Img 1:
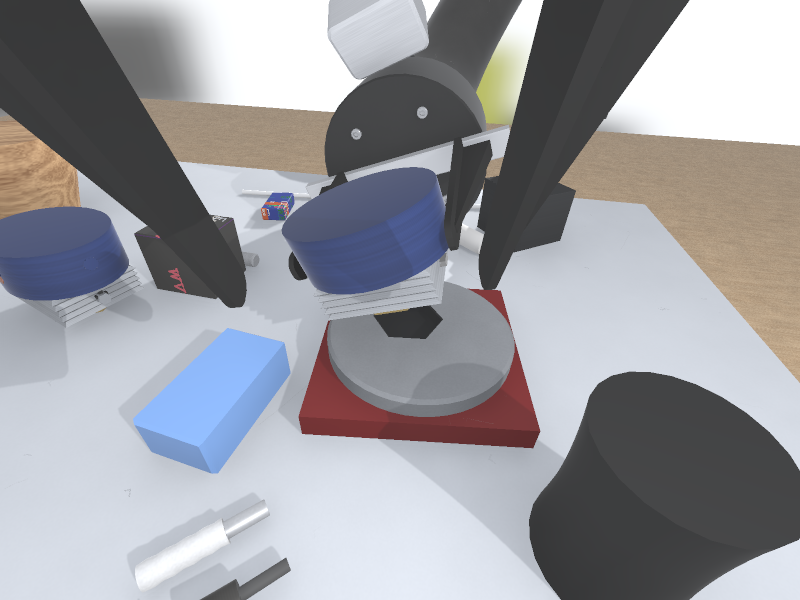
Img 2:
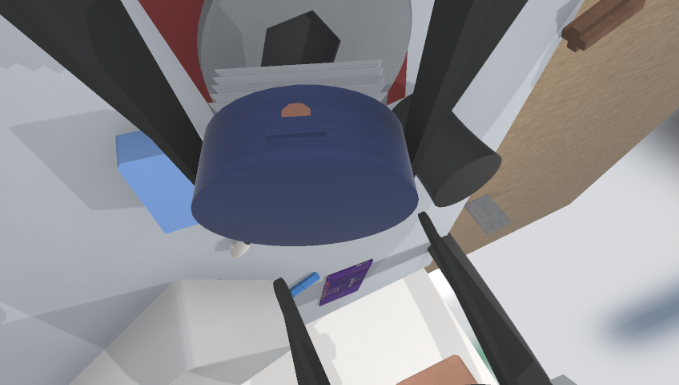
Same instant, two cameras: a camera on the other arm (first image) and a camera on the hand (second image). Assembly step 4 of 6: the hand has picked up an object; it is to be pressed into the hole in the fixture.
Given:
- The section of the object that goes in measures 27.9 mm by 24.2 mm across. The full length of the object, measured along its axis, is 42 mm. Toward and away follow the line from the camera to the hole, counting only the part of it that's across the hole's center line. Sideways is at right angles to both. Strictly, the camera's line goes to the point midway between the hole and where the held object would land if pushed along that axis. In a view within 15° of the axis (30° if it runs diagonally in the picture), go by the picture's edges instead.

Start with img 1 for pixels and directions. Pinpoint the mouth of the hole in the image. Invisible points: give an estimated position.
(408, 317)
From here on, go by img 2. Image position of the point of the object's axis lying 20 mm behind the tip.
(306, 147)
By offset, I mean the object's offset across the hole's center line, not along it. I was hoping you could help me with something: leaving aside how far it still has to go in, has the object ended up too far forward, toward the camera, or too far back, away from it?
back
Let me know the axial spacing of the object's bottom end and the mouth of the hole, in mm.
15.5
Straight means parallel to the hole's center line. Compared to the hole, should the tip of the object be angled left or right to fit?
Left.
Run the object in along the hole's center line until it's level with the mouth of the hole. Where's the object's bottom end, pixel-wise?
(289, 73)
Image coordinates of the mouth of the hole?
(300, 57)
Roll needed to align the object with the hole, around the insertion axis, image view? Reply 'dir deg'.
ccw 7
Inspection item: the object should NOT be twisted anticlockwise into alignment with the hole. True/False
False
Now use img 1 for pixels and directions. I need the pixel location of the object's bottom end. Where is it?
(396, 294)
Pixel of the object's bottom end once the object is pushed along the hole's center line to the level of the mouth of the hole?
(395, 322)
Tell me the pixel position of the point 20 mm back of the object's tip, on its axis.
(378, 254)
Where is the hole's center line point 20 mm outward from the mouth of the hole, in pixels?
(410, 279)
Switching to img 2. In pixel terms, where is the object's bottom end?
(305, 99)
